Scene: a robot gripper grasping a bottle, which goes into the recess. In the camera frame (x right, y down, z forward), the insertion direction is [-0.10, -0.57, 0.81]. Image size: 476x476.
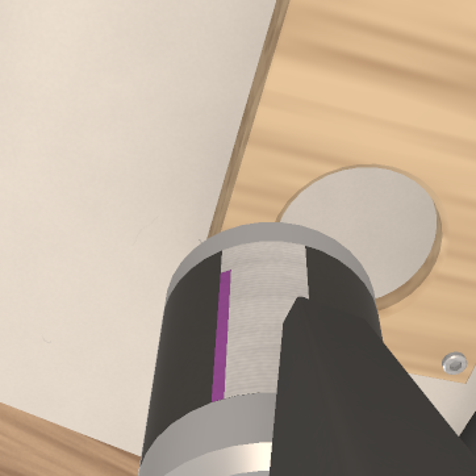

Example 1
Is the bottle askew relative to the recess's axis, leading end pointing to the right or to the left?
Right
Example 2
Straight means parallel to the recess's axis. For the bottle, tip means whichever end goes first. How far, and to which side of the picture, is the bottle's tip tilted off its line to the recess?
5° to the right
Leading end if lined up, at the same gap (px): (397, 357)
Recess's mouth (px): (359, 248)
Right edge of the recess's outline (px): (443, 226)
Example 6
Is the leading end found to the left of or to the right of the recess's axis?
Left
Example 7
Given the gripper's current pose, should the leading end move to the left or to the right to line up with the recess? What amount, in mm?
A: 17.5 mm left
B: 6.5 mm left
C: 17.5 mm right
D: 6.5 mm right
C
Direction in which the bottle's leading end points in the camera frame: [-0.01, -0.59, 0.81]
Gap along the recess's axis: 35.5 mm
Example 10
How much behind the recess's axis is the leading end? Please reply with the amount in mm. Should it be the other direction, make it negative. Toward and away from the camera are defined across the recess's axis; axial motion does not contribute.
-16.3
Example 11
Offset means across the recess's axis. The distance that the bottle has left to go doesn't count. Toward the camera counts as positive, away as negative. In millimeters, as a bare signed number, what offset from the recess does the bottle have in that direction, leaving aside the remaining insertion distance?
16.3
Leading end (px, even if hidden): (270, 306)
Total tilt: 5 degrees
